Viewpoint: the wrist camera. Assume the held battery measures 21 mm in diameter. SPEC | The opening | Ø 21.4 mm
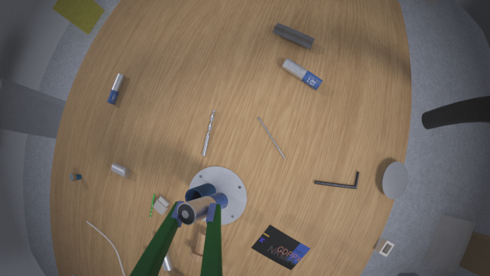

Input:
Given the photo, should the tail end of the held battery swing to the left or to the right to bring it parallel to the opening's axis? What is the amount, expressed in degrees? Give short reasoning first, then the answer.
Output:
Tip at [220, 200]
50 mm back along its center line: [198, 209]
If it were straight, that would be at [207, 211]
The difference has a component of 9.8 px to the left
At about 0.97 px/mm, that's 9.8 / 0.97 = 10.1 mm
Its tail end leans asin(10.1 / 50) = 12° that way, so its tip points to the right
=> right, 12°
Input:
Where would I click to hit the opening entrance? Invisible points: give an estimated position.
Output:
[193, 198]
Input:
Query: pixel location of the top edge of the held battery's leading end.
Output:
[220, 192]
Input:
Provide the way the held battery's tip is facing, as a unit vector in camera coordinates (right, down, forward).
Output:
[0.32, 0.13, 0.94]
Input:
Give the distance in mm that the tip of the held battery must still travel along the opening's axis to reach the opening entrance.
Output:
Hard to tell at this size: probably 3 to 29 mm. A closer look would help.
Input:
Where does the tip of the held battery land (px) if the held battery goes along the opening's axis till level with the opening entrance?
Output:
[222, 199]
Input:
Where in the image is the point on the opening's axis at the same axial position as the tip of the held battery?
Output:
[191, 199]
